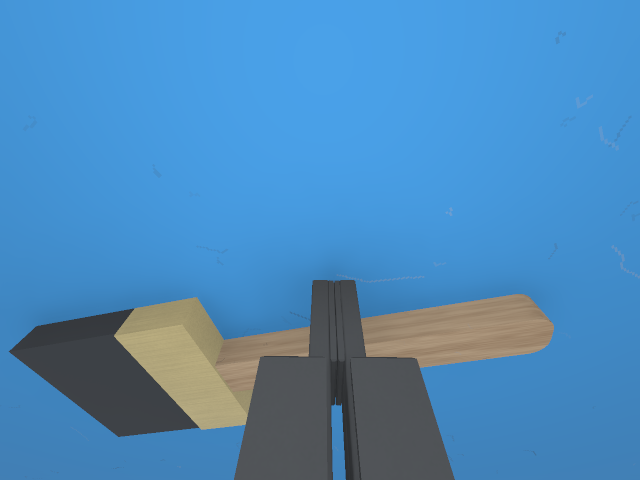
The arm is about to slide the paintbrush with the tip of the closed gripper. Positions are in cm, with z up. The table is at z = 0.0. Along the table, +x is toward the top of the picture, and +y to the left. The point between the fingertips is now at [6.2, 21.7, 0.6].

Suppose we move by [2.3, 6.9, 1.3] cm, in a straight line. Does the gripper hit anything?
No
